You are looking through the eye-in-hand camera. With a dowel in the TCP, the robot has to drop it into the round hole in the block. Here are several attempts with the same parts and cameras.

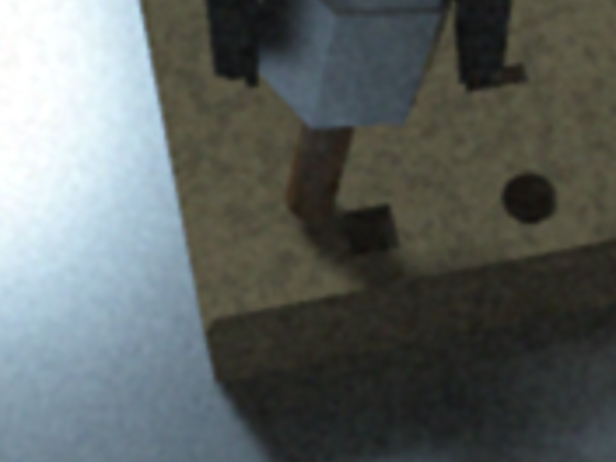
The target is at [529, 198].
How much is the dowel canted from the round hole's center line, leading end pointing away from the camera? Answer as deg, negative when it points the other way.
-11.1
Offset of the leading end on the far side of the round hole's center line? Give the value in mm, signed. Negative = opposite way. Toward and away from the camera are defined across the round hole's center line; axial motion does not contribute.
-6
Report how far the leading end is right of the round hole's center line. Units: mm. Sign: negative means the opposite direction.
-28
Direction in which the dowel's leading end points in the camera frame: [-0.14, 0.49, 0.86]

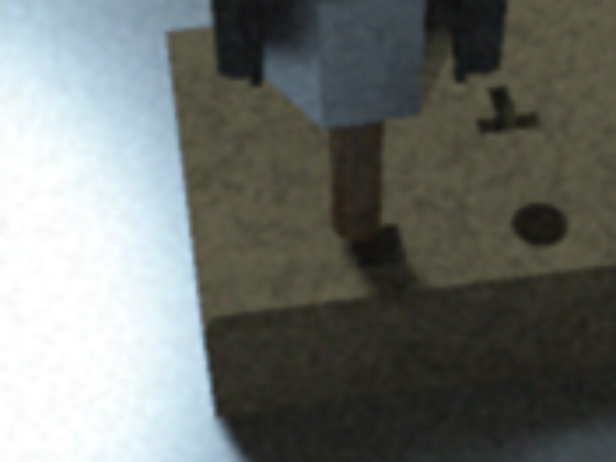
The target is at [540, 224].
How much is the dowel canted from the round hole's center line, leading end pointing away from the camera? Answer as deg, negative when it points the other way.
0.0
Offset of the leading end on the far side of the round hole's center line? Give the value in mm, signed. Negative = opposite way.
-4
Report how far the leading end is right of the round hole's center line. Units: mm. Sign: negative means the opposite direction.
-23
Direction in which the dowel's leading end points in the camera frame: [0.03, 0.58, 0.82]

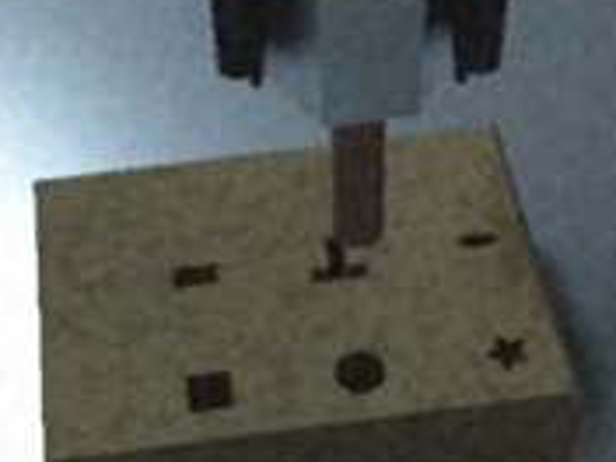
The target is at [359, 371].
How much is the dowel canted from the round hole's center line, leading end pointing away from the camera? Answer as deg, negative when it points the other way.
-0.5
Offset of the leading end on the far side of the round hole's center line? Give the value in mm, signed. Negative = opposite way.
4
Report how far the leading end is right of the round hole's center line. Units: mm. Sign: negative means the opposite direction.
0
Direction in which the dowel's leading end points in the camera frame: [0.03, 0.61, 0.79]

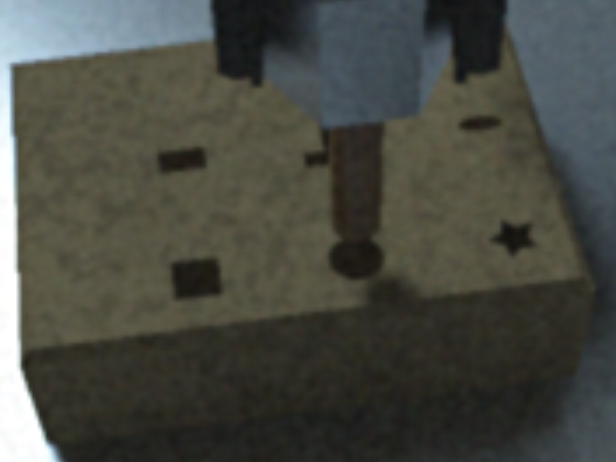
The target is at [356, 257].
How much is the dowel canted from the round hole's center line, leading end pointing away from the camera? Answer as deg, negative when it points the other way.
0.0
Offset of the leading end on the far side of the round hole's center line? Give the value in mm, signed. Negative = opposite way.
0
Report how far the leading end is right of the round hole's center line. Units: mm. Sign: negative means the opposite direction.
0
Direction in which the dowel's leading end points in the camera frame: [0.03, 0.58, 0.82]

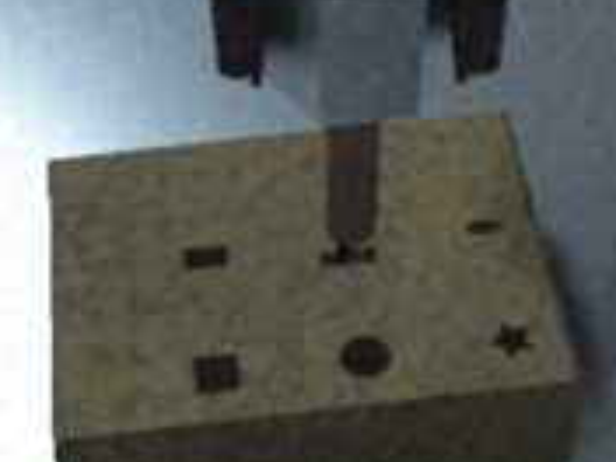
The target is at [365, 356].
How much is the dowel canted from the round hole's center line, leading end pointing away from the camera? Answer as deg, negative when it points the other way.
-1.4
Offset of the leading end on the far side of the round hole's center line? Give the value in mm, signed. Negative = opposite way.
2
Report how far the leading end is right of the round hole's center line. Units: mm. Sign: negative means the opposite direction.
-2
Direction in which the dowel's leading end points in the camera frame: [0.01, 0.60, 0.80]

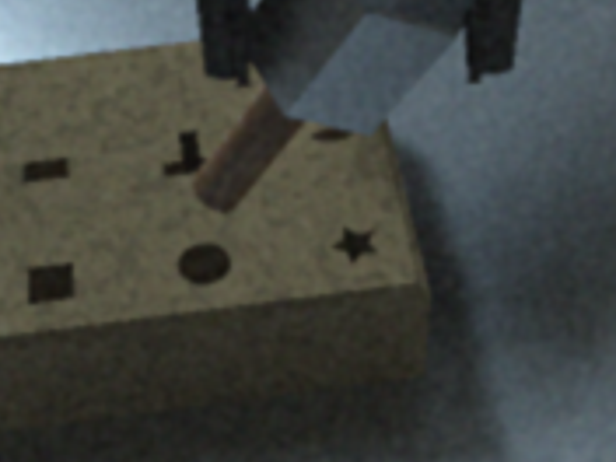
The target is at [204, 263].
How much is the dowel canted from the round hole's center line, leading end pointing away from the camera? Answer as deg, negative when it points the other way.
8.9
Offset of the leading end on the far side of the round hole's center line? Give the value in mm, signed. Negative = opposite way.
-3
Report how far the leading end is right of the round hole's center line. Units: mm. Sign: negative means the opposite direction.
3
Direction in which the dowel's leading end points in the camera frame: [-0.47, 0.45, 0.76]

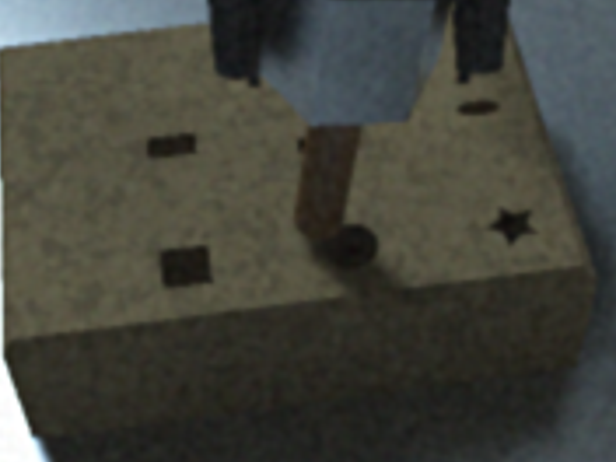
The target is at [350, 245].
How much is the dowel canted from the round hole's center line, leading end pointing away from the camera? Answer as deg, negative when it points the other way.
0.5
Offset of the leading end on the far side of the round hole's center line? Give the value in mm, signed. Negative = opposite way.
2
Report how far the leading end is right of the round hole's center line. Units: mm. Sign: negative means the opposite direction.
-4
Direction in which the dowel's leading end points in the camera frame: [-0.10, 0.57, 0.82]
